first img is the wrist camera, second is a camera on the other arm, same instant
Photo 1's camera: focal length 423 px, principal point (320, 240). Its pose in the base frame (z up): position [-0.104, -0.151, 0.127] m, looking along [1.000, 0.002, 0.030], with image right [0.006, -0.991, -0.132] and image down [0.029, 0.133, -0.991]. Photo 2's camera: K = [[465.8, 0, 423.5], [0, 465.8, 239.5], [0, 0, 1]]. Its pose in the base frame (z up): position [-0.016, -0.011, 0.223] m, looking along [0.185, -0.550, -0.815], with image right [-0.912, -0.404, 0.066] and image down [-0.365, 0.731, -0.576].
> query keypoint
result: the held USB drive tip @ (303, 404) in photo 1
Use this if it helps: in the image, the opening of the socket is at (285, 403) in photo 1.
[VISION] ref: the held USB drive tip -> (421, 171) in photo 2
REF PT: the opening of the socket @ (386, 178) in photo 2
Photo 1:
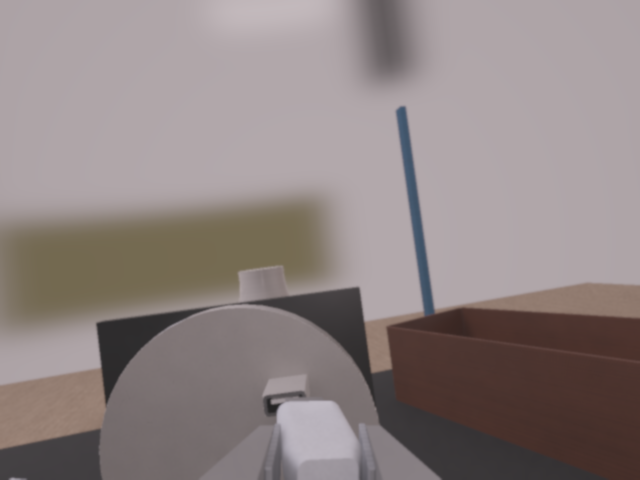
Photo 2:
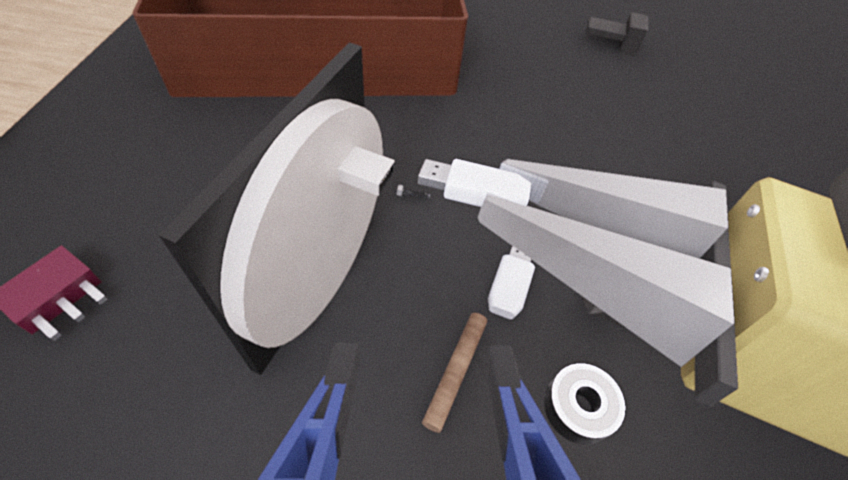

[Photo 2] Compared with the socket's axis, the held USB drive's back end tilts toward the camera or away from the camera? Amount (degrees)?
Away, 6 deg
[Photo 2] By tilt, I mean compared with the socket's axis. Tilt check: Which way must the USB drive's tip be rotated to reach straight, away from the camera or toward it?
The tip must be rotated 6° away from the camera.
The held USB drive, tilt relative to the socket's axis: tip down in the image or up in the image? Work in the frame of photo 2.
Down
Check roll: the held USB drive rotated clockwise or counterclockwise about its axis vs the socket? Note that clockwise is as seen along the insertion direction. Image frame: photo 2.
Clockwise
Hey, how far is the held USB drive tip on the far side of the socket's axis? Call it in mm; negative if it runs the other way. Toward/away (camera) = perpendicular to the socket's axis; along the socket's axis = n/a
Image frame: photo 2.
2.3
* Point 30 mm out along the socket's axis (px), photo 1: (275, 442)
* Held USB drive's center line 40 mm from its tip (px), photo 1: (324, 464)
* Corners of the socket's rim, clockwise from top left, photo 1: (266, 398), (302, 393), (304, 408), (267, 413)
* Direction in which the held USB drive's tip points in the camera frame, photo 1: [-0.15, 0.04, 0.99]
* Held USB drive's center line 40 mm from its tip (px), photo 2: (515, 194)
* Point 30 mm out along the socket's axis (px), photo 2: (452, 203)
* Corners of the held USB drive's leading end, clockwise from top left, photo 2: (425, 159), (424, 167), (417, 183), (418, 175)
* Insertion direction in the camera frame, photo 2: [-0.91, -0.37, 0.18]
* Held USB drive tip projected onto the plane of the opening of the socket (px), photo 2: (394, 161)
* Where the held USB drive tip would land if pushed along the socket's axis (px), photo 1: (305, 391)
